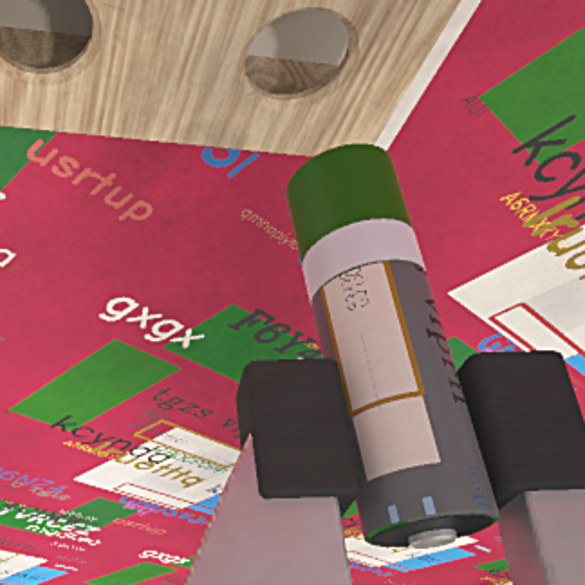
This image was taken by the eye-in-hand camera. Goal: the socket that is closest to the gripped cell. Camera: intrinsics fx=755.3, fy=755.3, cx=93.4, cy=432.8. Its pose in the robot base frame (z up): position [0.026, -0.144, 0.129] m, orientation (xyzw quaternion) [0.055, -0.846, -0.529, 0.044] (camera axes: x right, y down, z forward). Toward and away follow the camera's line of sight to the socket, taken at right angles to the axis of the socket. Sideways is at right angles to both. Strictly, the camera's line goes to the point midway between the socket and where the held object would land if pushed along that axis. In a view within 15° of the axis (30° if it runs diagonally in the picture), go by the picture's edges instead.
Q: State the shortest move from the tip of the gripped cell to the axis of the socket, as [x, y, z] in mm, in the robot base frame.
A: [-0.8, 5.8, 0.0]
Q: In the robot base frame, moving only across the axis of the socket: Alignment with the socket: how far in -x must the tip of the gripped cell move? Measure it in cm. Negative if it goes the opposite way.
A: +0.08
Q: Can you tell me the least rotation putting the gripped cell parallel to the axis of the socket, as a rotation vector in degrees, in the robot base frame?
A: [3, 4, 0]
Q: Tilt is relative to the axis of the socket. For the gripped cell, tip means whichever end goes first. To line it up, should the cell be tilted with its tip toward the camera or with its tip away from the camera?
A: Tilt it 4.7° with its tip away from the camera.
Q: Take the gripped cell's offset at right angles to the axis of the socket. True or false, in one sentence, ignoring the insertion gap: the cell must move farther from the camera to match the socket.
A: True, it must move farther from the camera.
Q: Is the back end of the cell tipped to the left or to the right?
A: right
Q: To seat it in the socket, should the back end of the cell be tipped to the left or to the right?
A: left
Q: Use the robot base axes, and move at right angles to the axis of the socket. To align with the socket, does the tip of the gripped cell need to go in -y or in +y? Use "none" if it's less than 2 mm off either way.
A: +y
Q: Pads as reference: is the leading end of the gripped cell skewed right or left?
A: Left
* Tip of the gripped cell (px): (338, 179)
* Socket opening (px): (297, 63)
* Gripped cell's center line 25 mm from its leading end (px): (379, 338)
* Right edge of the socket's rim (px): (350, 44)
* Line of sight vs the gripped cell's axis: 53.1°
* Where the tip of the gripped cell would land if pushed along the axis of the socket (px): (306, 29)
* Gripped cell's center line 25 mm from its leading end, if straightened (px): (370, 332)
